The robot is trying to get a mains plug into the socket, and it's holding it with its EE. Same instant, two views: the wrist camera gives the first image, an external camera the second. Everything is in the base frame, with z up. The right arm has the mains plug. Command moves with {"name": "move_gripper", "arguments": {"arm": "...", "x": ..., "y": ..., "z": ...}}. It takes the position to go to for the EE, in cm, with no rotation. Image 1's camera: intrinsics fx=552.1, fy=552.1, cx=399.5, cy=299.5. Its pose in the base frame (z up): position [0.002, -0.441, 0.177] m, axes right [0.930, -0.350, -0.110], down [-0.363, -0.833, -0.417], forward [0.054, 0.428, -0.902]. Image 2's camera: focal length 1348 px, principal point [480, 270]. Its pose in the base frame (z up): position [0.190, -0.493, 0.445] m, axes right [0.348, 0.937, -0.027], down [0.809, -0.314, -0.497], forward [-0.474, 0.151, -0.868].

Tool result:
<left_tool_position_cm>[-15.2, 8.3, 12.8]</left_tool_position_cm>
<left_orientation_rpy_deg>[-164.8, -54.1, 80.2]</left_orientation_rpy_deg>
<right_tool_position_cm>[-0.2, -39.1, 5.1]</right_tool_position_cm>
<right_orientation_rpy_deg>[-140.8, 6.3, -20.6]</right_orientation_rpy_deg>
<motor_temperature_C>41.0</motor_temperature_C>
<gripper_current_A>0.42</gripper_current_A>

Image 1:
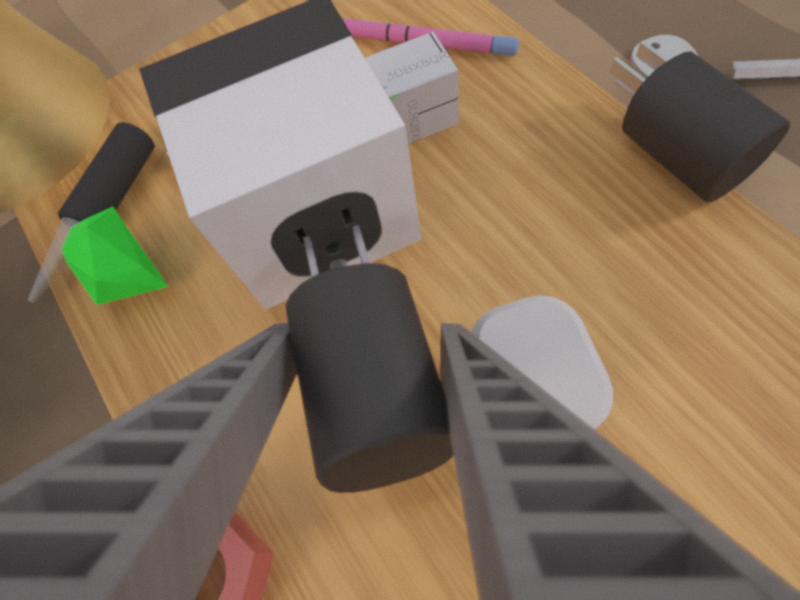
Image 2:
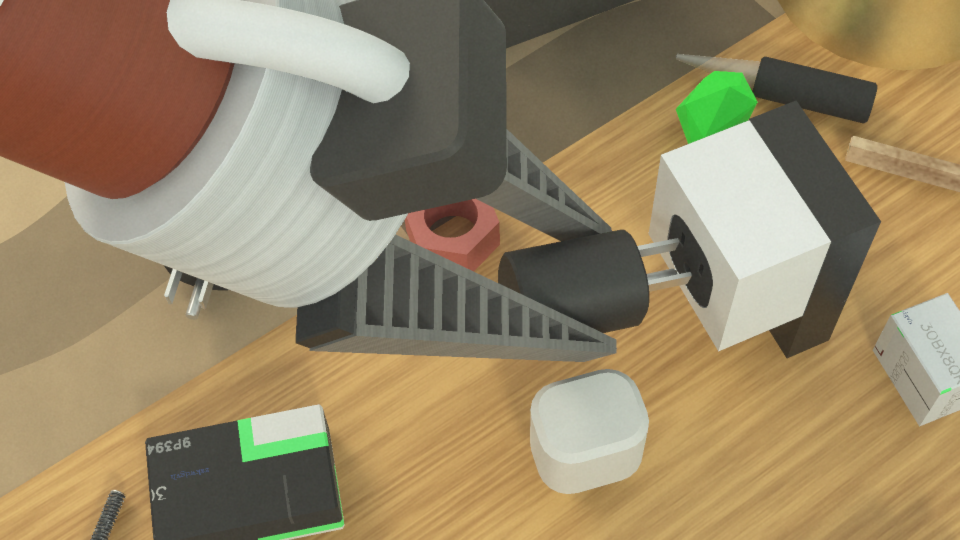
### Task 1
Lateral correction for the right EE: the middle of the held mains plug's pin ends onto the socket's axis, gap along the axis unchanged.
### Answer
{"name": "move_gripper", "arguments": {"arm": "right", "x": -0.2, "y": -39.1, "z": 5.2}}

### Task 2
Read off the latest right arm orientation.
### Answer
[-140.8, 6.3, -20.6]
